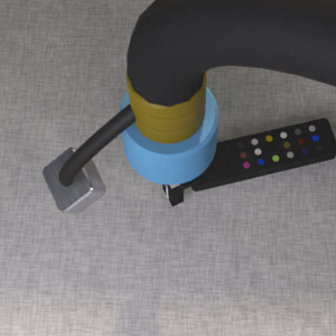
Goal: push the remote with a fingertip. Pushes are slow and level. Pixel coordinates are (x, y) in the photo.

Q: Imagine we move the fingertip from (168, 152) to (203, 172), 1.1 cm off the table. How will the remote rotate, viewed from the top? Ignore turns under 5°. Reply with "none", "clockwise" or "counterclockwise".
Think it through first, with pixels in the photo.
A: In the photo, it goes mostly right.
The center of mass is at (260, 154).
The push's line passes below the center of mass.
Pushing right, below the center of mass, turns it counterclockwise.
Answer: counterclockwise
